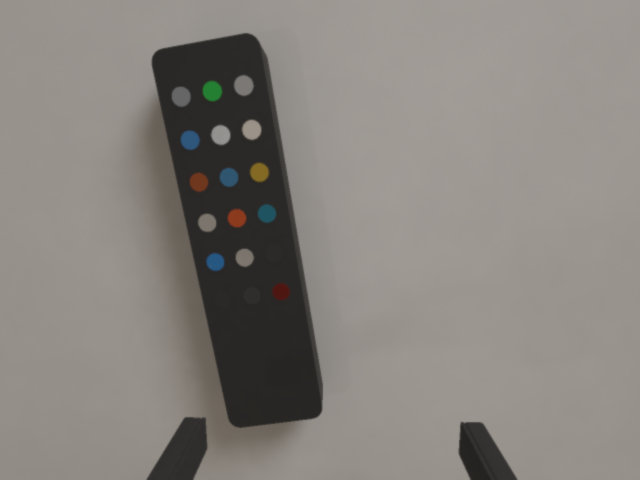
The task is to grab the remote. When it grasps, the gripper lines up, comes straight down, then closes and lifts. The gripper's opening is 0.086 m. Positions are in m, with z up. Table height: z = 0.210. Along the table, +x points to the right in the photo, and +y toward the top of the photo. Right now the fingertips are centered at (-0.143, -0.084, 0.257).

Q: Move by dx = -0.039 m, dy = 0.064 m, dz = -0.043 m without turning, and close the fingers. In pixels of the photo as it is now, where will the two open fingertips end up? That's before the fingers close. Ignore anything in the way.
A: (142, 230) and (341, 231)

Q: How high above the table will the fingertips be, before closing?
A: 0.004 m

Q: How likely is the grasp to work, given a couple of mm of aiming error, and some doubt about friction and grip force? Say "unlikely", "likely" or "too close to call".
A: likely

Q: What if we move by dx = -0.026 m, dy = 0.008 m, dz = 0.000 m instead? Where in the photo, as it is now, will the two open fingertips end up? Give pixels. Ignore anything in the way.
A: (131, 408) and (383, 413)

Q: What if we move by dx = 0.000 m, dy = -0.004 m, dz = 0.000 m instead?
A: (207, 443) and (458, 448)

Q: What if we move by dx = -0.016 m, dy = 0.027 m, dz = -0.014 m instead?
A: (172, 341) and (405, 343)

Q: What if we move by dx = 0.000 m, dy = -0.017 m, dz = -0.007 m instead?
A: (215, 461) and (449, 466)

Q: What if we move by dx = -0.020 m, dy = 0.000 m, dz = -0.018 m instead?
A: (170, 401) and (390, 405)

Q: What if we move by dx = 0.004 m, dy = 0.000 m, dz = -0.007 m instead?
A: (224, 419) and (463, 424)

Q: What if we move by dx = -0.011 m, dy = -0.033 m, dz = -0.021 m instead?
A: (201, 469) and (408, 474)
